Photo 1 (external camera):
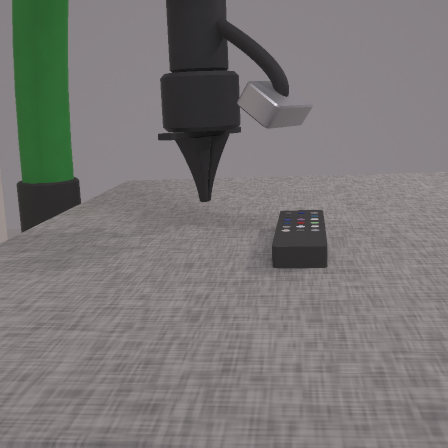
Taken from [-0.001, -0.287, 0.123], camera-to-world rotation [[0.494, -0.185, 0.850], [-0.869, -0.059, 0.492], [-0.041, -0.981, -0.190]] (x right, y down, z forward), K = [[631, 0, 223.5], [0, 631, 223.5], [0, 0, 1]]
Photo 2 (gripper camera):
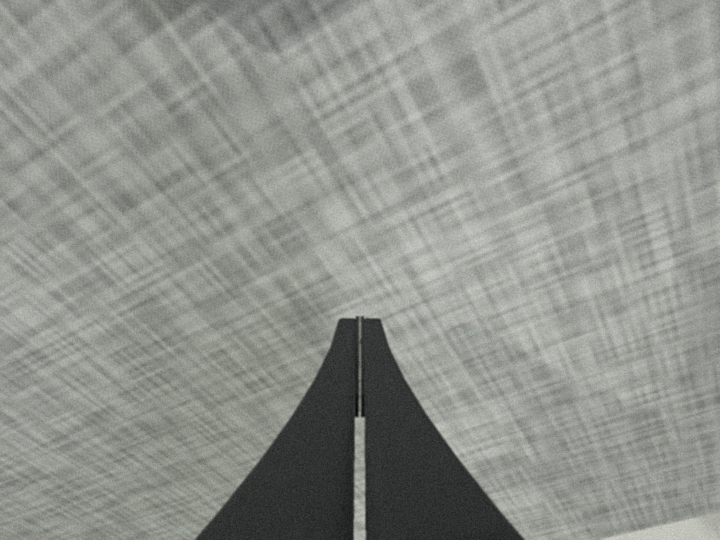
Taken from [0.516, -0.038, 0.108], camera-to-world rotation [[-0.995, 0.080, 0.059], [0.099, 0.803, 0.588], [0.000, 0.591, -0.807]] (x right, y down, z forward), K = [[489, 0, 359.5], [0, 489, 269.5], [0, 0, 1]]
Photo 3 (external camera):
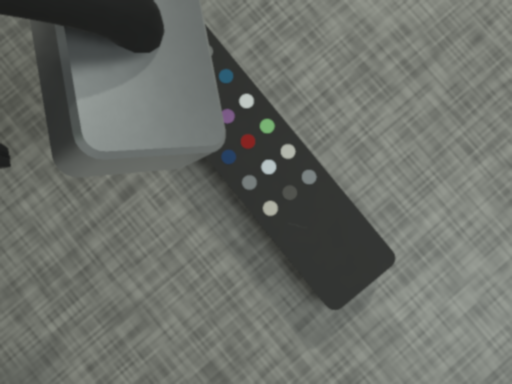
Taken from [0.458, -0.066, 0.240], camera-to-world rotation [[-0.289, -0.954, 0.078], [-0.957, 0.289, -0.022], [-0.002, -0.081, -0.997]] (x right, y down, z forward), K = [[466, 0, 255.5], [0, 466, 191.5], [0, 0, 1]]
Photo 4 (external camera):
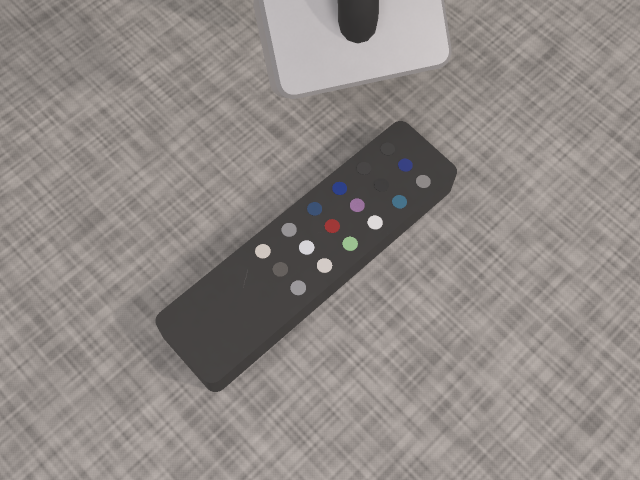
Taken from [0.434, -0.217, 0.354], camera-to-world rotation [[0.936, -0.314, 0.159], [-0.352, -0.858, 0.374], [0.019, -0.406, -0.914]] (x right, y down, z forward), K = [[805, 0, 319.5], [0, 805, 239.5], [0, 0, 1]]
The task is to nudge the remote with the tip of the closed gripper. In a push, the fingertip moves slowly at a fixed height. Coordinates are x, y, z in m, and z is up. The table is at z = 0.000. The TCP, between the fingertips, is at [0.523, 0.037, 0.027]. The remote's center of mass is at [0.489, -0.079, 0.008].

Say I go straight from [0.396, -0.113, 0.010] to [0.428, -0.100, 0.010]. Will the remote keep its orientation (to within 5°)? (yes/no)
yes
